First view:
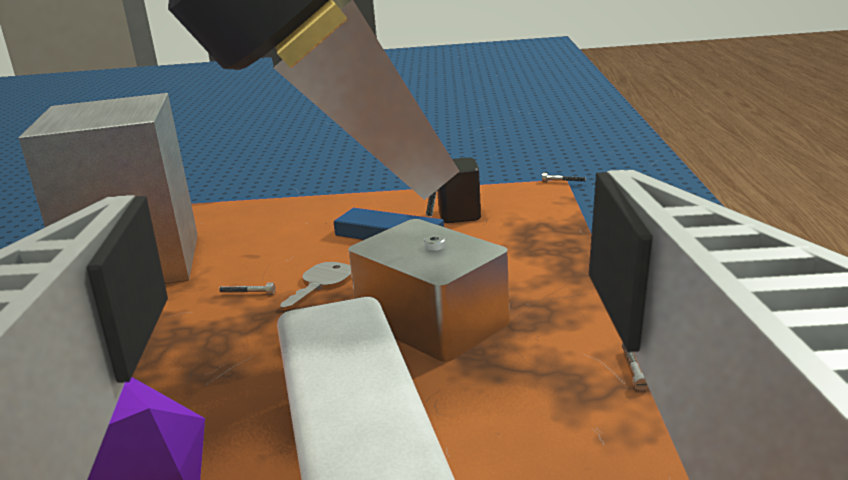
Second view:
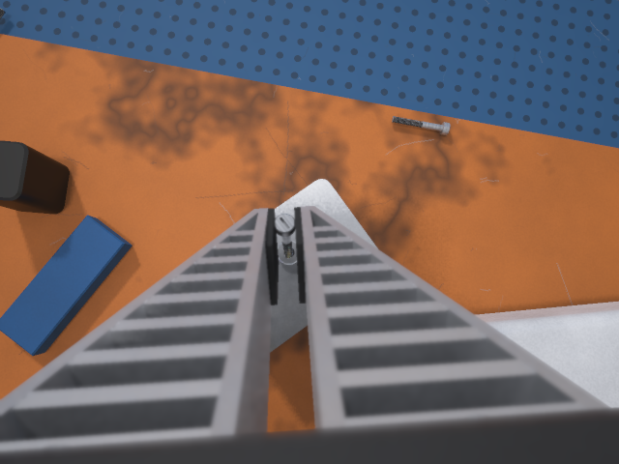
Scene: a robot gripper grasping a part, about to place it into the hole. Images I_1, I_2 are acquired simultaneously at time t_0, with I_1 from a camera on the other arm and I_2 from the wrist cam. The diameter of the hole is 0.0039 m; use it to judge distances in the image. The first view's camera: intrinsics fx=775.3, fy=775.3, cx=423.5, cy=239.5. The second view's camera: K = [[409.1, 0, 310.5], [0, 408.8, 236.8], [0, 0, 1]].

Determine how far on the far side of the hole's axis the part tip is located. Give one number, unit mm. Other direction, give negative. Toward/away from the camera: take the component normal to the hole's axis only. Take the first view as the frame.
-0.2
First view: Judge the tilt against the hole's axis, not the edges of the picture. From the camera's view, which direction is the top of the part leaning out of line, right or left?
Right
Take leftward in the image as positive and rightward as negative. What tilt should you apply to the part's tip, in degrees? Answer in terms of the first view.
-14°
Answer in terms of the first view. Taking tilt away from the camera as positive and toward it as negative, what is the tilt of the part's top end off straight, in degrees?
+4°
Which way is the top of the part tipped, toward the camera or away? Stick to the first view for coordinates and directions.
away
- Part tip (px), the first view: (428, 215)
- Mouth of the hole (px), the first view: (434, 238)
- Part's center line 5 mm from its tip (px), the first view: (431, 203)
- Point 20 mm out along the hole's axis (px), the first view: (431, 192)
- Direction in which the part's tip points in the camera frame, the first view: [-0.17, 0.92, 0.35]
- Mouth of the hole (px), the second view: (288, 252)
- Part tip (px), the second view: (288, 254)
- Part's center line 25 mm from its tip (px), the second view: (284, 224)
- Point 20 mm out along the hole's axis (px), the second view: (288, 246)
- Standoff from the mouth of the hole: 10.5 mm
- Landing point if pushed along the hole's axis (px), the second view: (288, 256)
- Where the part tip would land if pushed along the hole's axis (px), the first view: (430, 239)
